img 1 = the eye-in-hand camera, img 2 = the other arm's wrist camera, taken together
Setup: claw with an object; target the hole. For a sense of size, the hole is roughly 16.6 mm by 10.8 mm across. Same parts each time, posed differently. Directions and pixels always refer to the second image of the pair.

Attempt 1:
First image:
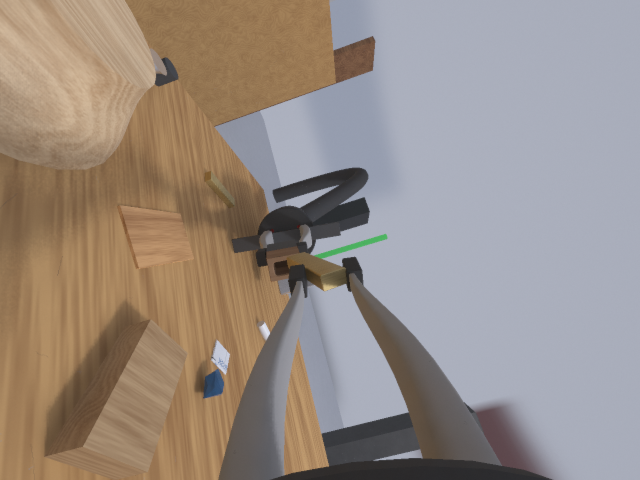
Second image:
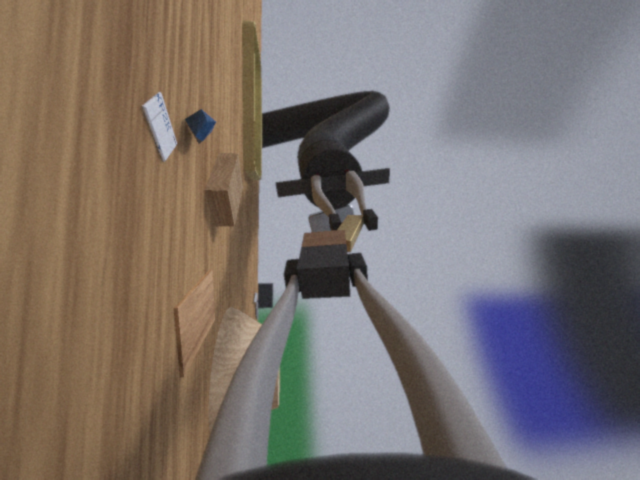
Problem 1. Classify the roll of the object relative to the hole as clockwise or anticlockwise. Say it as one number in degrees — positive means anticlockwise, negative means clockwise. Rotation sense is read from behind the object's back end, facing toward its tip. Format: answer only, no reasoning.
+1
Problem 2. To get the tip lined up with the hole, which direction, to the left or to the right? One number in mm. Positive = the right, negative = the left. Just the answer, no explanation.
-10
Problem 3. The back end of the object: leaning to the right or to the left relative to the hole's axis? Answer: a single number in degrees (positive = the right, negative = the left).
+15
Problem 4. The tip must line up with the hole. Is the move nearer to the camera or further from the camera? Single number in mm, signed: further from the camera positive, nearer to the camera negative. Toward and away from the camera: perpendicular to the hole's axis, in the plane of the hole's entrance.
-7
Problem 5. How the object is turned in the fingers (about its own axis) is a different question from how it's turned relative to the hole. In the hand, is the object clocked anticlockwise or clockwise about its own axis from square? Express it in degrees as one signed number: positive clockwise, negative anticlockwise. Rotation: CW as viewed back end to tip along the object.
-2
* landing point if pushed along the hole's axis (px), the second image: (341, 254)

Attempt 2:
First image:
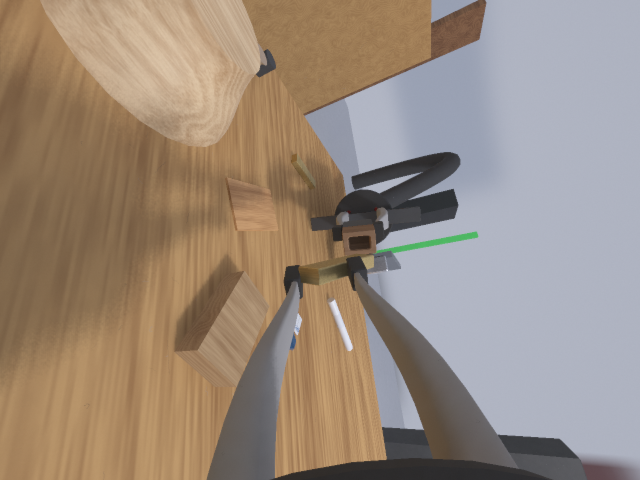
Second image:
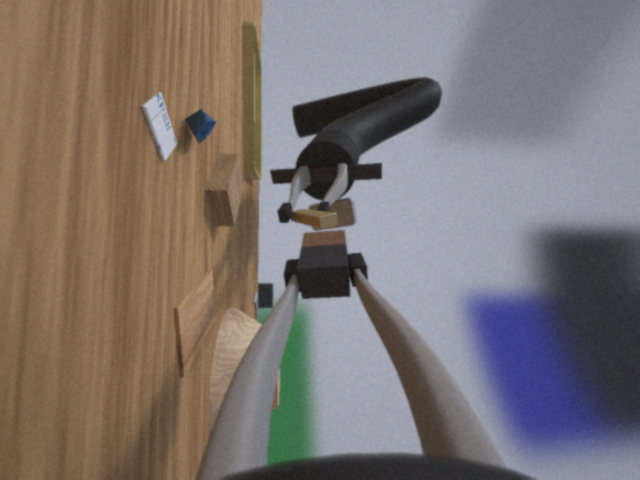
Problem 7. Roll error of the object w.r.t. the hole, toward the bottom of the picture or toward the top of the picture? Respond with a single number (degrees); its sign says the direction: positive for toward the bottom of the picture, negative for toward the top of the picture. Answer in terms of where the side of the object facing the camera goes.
0
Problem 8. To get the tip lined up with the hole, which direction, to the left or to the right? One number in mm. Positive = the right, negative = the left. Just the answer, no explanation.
-2
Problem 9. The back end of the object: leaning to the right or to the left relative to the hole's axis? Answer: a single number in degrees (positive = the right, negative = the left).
-29
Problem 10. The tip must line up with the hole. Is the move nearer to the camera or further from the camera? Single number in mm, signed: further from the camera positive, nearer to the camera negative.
+5
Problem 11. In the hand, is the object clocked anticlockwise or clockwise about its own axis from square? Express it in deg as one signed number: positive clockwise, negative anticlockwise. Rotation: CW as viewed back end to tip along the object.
+8
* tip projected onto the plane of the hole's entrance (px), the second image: (328, 237)

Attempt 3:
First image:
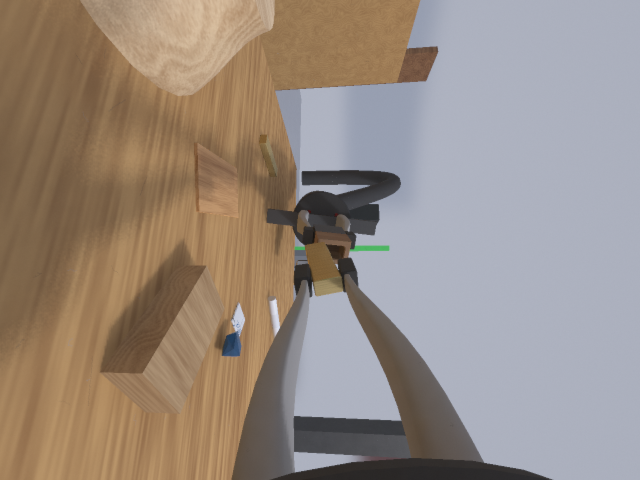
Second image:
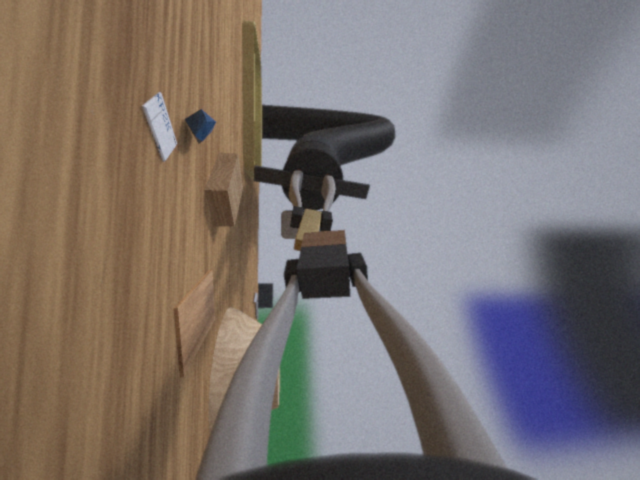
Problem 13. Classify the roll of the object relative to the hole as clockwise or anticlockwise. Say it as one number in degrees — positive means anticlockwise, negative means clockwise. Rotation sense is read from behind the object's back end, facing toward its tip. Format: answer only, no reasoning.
+16
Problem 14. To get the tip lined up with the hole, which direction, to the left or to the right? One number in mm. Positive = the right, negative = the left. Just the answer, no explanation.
+13
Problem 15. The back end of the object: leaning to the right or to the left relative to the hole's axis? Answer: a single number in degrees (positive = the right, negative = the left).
+2
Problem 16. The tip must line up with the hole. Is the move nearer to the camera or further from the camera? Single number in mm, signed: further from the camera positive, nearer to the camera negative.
-5
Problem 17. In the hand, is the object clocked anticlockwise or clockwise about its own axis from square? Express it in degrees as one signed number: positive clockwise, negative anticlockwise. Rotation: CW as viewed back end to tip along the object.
0
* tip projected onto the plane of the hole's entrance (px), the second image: (304, 249)

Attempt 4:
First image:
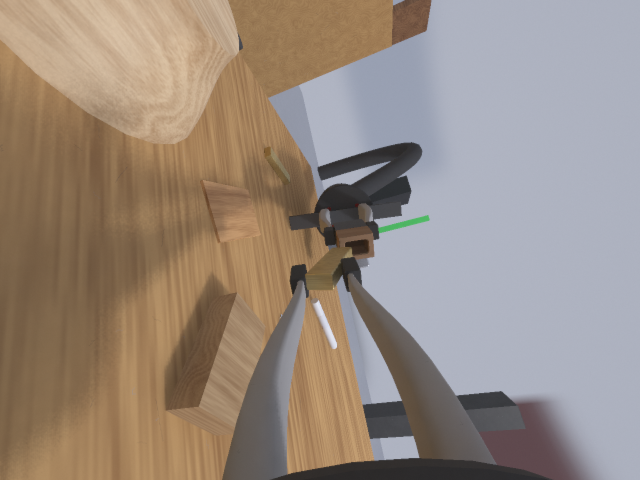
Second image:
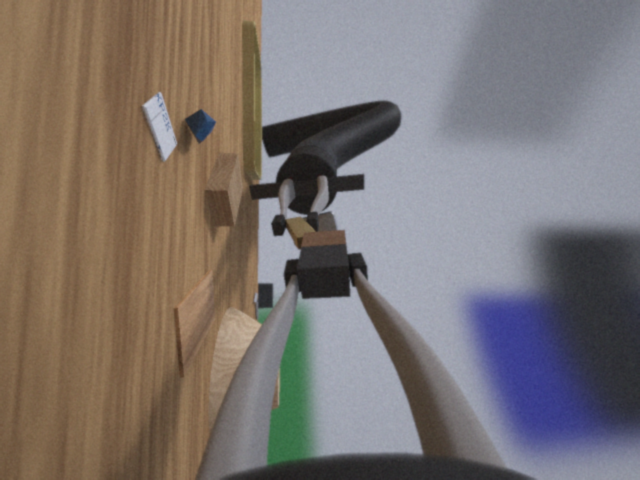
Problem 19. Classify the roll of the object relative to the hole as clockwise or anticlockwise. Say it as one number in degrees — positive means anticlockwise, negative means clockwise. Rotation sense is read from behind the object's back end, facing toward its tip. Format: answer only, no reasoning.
0
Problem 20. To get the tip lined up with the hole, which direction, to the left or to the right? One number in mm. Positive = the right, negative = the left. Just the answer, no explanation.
+11
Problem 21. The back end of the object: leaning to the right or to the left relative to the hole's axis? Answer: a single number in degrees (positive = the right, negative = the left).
-16
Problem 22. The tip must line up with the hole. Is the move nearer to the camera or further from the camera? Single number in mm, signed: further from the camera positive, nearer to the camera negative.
-1
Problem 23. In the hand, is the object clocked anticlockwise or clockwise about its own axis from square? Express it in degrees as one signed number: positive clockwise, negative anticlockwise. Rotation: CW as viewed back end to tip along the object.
+2
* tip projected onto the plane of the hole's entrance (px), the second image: (307, 244)
